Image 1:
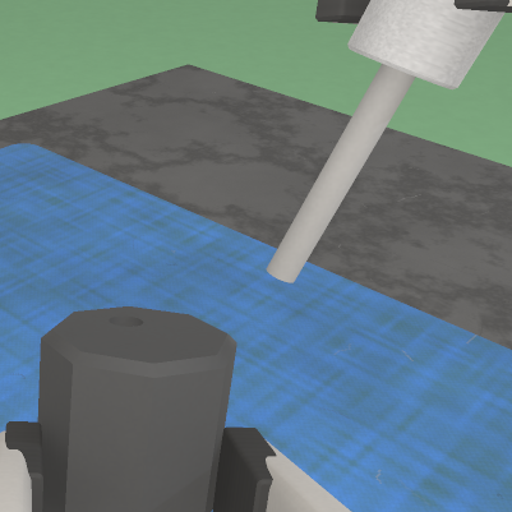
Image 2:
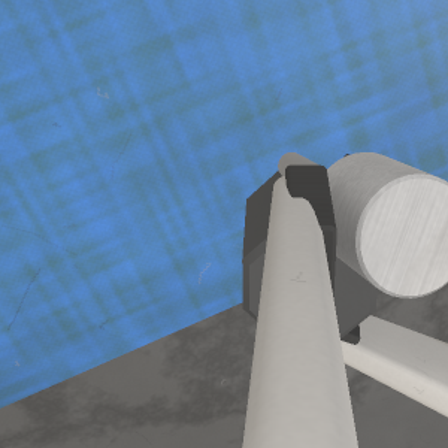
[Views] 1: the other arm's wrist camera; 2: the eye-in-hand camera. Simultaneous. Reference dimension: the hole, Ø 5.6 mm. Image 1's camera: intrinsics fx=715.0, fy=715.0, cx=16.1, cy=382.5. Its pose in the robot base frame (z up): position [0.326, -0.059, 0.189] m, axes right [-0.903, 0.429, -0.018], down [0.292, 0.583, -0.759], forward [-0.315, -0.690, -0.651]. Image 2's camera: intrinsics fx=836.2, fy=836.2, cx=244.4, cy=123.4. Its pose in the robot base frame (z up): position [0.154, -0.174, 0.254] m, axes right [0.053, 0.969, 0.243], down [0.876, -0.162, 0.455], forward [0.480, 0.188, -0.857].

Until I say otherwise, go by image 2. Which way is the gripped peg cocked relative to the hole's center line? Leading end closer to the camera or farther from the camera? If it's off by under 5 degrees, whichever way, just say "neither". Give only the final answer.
Farther
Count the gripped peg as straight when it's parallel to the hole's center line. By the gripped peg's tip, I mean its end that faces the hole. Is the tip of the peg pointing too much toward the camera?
No
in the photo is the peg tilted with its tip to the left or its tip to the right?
left
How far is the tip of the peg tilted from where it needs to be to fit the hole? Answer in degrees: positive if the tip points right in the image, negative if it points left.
-17°
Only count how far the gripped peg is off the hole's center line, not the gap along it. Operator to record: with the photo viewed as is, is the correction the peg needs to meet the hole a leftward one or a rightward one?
Leftward
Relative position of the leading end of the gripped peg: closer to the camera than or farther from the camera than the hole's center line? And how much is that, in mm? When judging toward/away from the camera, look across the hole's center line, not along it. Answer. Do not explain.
29.8 mm closer
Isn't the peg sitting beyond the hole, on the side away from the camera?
No
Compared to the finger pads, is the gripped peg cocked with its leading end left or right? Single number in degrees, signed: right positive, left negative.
-16
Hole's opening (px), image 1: (126, 321)
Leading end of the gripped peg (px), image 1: (280, 275)
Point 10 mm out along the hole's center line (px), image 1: (131, 261)
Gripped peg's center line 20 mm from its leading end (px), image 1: (343, 166)
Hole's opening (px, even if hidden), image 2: (284, 286)
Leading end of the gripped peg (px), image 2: (290, 165)
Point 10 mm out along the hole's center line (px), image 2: (285, 311)
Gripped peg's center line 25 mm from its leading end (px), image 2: (337, 192)
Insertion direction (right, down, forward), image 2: [0.03, -0.33, 0.94]
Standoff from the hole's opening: 5.7 mm
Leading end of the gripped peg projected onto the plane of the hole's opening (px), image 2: (290, 154)
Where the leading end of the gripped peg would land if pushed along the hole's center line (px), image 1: (275, 306)
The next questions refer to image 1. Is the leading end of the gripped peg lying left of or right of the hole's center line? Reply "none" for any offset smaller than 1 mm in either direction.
Right
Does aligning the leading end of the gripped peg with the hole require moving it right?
No
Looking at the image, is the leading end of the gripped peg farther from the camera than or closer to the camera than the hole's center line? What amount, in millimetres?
17.4 mm farther
